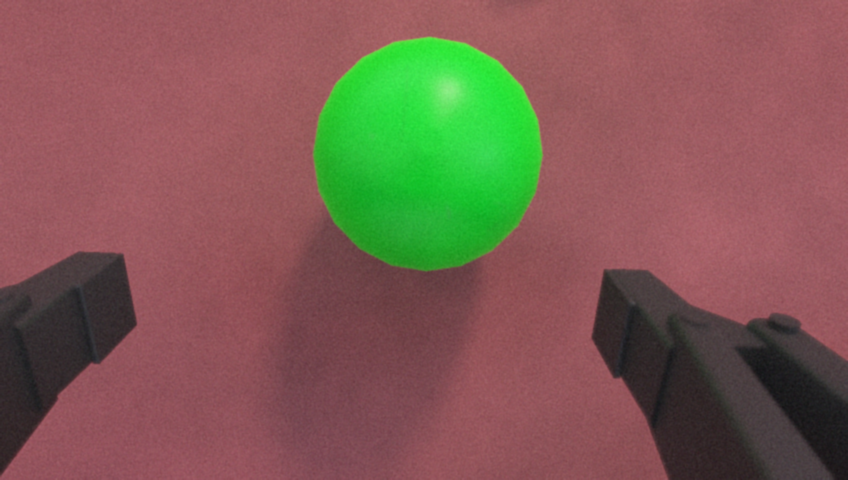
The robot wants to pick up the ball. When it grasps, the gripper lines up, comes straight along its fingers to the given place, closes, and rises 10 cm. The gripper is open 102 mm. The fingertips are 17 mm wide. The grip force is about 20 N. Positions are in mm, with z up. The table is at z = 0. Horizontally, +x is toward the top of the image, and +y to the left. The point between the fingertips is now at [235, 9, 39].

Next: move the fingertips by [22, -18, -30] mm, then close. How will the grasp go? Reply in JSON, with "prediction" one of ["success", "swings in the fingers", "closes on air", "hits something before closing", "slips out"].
{"prediction": "success"}

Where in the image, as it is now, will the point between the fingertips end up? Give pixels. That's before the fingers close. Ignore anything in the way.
[441, 201]
